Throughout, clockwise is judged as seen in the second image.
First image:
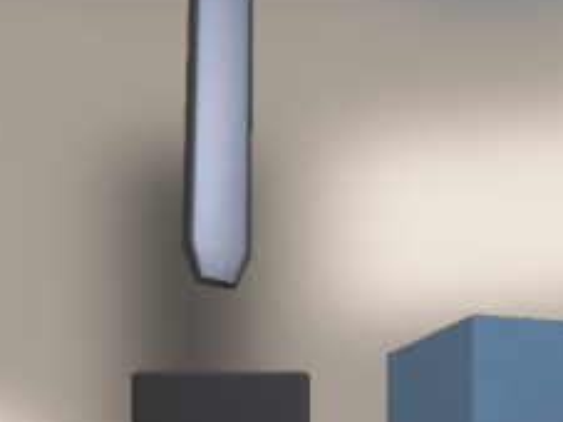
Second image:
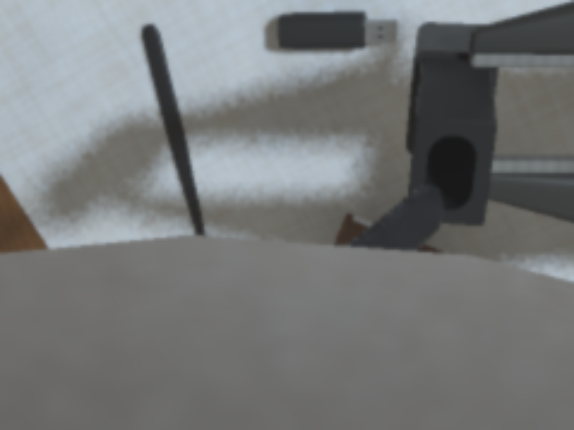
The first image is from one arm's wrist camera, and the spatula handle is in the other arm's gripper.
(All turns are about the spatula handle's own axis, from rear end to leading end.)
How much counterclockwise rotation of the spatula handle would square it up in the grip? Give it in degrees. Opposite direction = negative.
-18
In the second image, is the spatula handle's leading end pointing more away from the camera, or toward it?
Away
